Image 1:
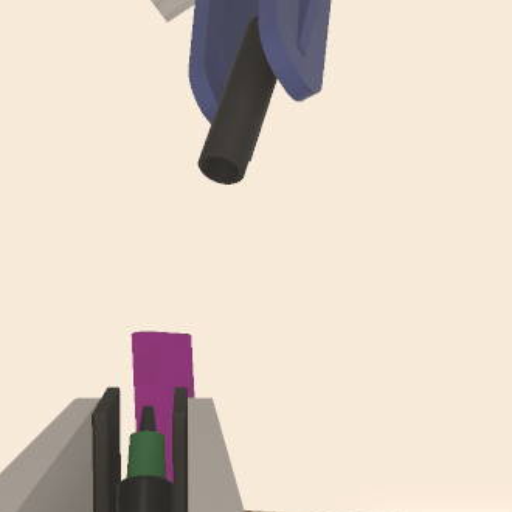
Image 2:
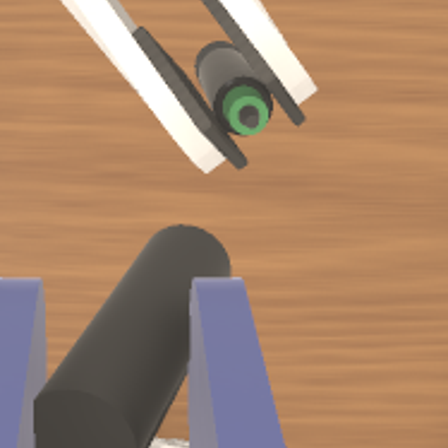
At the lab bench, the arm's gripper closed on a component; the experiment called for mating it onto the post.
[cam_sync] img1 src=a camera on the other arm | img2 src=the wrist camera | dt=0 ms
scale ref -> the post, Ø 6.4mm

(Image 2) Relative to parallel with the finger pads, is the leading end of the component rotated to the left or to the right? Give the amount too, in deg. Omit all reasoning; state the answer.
right, 16°
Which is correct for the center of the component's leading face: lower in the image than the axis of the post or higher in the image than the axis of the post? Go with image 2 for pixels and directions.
lower
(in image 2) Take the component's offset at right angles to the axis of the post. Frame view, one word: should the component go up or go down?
up
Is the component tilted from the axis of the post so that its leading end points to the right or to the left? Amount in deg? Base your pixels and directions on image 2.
right, 16°
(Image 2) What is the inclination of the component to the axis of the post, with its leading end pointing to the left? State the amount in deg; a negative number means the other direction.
-16
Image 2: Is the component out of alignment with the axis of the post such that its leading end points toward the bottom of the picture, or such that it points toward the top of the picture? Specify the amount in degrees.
up, 6°
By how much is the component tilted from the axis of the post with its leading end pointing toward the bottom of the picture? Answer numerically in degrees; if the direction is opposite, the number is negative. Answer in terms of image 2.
-6
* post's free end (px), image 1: [148, 407]
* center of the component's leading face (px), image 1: [220, 170]
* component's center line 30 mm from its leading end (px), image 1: [259, 57]
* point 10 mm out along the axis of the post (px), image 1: [149, 354]
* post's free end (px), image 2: [252, 122]
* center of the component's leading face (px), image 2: [186, 266]
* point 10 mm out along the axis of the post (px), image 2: [260, 135]
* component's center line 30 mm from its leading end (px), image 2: [102, 403]
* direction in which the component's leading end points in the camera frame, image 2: [0.28, -0.21, 0.94]
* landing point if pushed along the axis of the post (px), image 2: [168, 165]
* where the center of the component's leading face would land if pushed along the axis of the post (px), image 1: [227, 402]
